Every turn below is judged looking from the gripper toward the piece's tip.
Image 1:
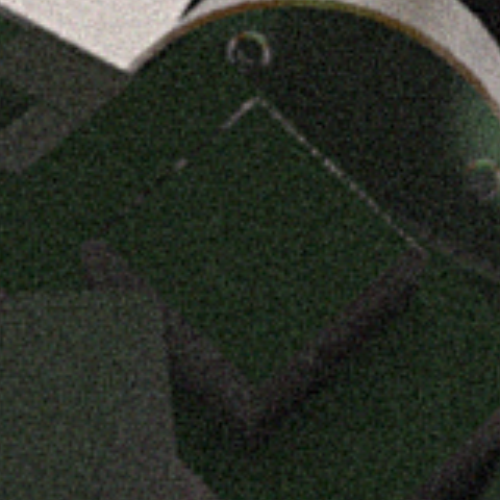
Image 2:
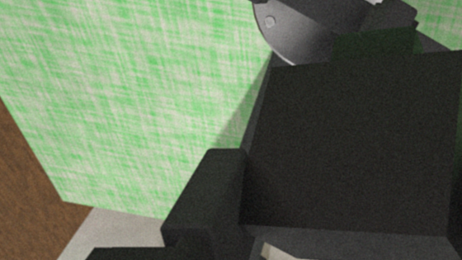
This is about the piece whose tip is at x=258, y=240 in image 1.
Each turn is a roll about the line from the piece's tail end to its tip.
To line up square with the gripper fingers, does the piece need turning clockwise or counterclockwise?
clockwise
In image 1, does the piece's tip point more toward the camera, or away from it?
toward
